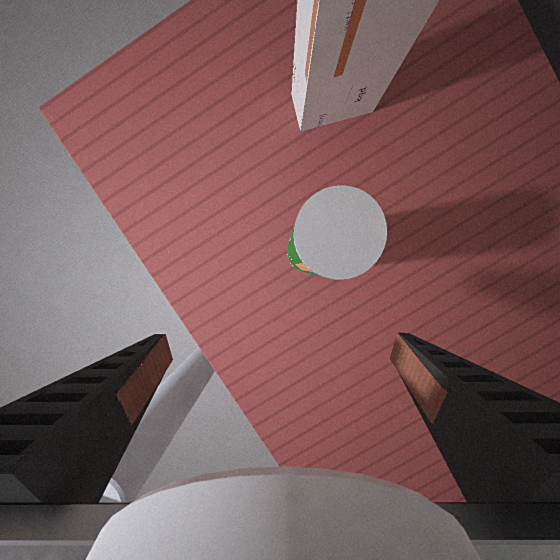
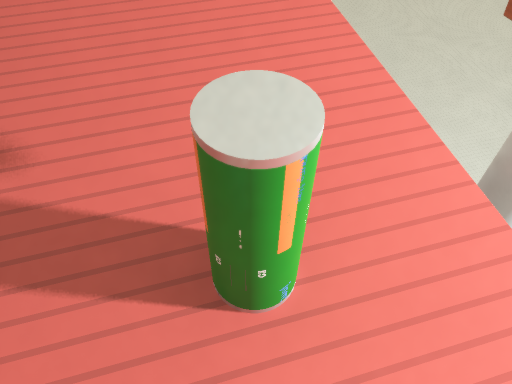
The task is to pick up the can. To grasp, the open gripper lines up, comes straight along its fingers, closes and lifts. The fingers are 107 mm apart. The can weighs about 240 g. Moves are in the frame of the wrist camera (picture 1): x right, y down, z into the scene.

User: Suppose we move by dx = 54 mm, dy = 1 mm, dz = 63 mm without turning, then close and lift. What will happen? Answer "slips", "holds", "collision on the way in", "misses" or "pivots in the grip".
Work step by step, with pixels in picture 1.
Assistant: Open fingertips: (280, 322) and (416, 321)
Their height above the table: 94 mm
Way in: clear.
Between the pads: nothing. They close 31 mm to the side of it.
Answer: misses
